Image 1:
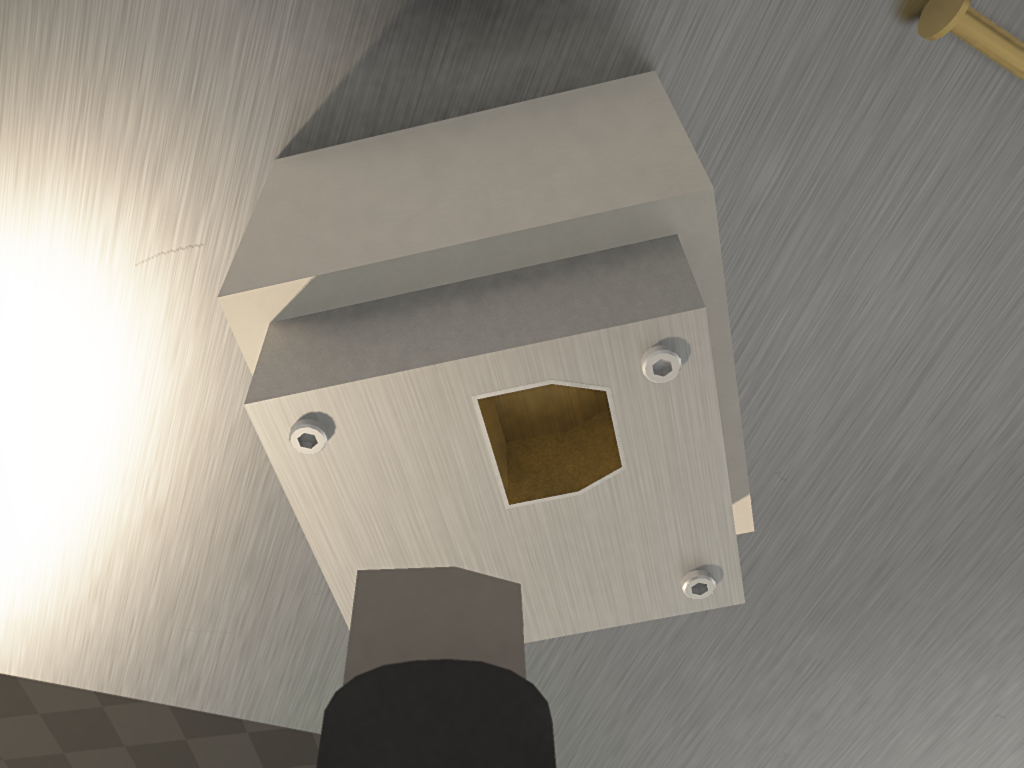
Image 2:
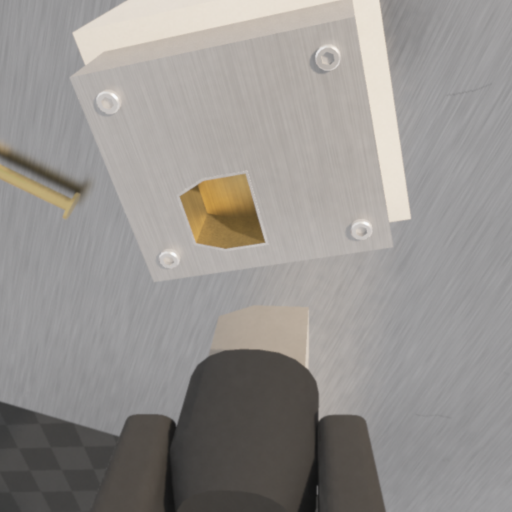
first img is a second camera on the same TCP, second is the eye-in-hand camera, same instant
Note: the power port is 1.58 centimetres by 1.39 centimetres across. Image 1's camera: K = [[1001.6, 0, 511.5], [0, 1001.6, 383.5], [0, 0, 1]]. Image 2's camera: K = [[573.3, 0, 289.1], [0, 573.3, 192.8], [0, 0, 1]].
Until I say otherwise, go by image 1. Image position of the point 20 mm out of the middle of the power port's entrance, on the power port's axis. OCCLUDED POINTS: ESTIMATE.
[568, 569]

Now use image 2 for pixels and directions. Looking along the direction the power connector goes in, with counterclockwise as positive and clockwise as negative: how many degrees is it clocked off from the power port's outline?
-12°

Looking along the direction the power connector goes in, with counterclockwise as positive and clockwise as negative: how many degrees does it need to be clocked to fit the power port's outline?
12°

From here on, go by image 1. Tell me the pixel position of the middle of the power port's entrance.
[553, 441]

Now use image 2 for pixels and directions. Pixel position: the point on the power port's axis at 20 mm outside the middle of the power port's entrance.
[200, 276]

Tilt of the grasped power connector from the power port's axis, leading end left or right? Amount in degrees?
0 deg

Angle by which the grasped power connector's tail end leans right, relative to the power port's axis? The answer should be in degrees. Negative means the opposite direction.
0

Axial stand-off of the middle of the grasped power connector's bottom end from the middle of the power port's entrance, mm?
30.5 mm

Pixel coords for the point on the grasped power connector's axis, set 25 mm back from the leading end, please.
[241, 500]

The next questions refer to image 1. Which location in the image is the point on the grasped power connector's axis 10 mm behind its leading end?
[441, 728]

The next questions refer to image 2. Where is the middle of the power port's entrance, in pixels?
[221, 214]

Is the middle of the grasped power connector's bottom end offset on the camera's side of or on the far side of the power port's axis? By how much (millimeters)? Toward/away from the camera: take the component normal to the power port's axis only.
Far side, 1.2 mm

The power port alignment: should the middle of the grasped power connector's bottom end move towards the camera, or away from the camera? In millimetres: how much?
Towards, 1.2 mm

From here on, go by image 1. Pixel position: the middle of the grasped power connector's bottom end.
[444, 628]

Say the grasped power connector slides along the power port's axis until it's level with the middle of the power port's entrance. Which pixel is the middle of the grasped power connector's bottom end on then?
[449, 416]

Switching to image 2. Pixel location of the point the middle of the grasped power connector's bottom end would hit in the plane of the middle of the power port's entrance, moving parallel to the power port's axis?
[280, 233]

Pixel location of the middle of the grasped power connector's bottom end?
[264, 343]

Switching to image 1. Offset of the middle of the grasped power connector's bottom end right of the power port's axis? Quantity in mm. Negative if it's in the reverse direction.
-11.5

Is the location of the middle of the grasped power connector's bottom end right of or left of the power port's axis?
Left
